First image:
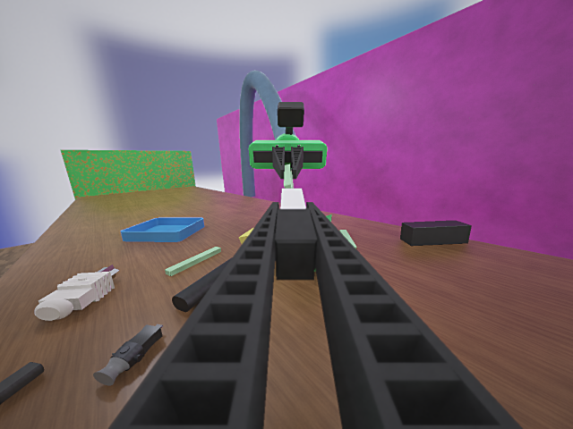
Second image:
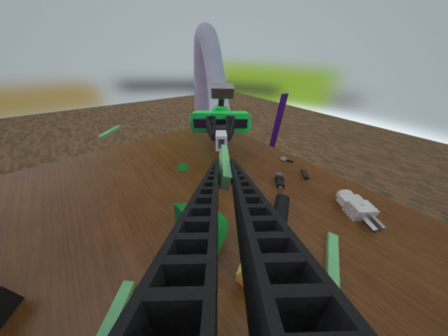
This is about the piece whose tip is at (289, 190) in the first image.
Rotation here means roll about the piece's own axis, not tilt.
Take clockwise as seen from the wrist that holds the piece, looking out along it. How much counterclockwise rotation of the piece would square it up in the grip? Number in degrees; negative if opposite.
15
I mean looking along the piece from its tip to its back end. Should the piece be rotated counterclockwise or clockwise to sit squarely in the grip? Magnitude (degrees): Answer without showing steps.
Clockwise, 15°
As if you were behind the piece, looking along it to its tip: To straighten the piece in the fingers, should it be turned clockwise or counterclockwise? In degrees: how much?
Counterclockwise, 15°
